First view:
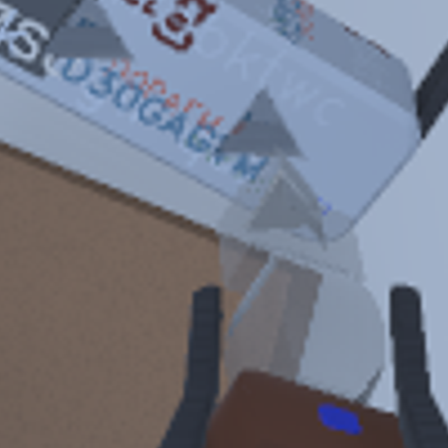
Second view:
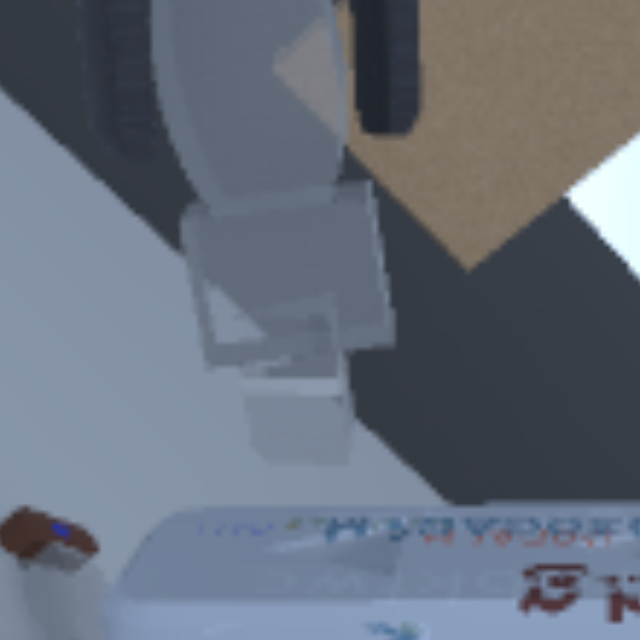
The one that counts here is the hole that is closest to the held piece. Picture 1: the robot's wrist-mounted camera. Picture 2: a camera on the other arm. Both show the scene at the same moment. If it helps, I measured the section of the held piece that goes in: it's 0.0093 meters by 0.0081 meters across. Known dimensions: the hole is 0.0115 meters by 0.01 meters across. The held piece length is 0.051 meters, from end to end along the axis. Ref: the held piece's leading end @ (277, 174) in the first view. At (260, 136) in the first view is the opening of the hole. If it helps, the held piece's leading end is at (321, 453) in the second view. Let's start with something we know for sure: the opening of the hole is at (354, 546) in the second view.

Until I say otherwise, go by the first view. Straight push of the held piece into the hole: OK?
No. Swing the held piece's back end 5 degrees left and 3 degrees closer to the camera, pivoting on its tip. Roll it 6 degrees clockwise, as seen from its back end. Move the held piece 2 mm left and 1 mm closer to the camera. Then push it straight in.
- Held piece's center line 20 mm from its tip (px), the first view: (293, 277)
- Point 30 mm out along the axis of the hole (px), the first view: (259, 273)
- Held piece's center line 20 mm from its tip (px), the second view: (279, 214)
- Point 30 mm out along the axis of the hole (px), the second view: (333, 191)
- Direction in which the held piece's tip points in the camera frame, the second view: [0.09, 0.94, 0.33]
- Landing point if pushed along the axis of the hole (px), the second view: (328, 550)
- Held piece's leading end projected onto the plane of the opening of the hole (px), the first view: (277, 139)
